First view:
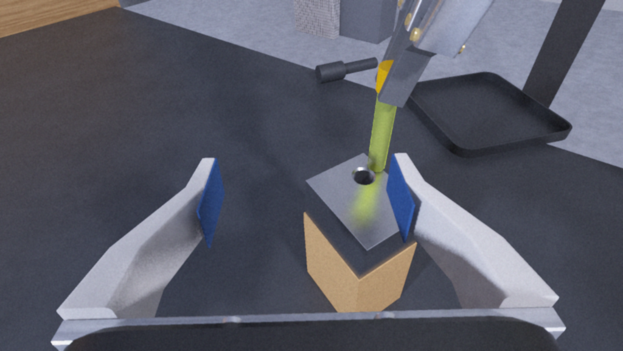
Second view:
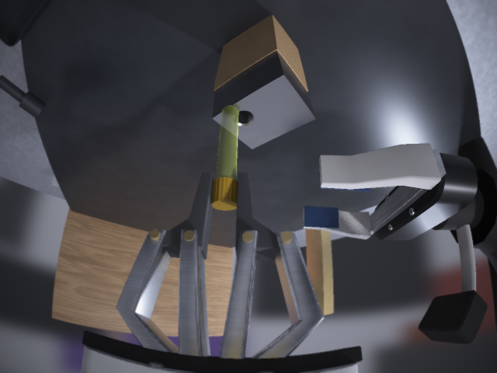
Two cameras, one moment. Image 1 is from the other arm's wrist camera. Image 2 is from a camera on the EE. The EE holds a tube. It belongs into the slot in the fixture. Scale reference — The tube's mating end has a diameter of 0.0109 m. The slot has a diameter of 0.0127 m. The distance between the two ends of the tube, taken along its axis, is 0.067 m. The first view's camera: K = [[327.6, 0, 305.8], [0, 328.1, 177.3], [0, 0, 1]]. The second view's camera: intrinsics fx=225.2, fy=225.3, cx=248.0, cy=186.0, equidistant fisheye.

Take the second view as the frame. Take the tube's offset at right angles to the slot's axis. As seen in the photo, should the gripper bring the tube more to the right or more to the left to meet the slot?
It should bring it more to the right.

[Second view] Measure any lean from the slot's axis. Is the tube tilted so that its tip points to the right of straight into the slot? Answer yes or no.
yes

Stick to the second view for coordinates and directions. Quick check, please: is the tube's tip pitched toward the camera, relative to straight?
Yes

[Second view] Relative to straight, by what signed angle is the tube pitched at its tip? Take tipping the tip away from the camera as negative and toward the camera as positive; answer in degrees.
+2°

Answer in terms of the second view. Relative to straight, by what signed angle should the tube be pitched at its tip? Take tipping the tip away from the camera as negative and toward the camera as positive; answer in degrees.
-2°

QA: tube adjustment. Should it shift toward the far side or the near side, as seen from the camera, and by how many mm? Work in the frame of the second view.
Far side, 8 mm

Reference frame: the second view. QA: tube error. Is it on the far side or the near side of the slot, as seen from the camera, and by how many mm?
Near side, 8 mm
